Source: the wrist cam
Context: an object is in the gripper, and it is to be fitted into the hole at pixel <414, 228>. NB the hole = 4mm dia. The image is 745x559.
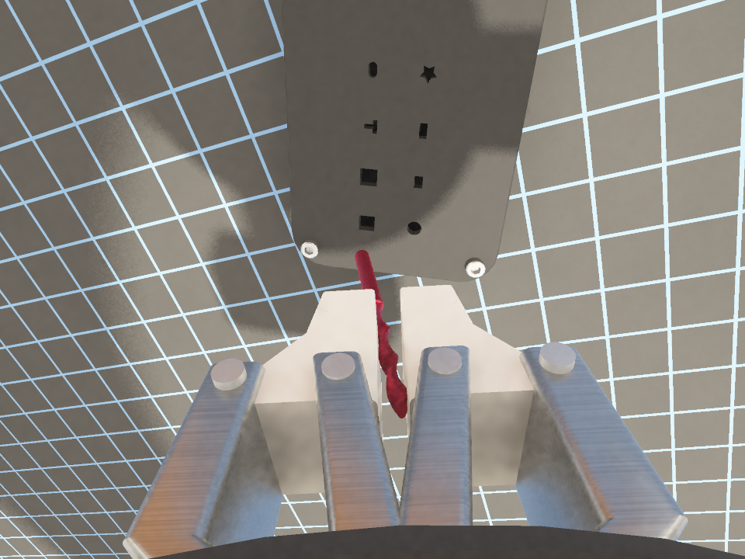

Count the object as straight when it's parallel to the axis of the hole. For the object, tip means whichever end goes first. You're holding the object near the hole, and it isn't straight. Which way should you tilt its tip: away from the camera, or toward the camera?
toward

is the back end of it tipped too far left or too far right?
right

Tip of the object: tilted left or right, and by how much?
Left by 16°

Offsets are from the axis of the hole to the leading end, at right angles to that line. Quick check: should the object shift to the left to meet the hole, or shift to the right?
It should shift to the right.
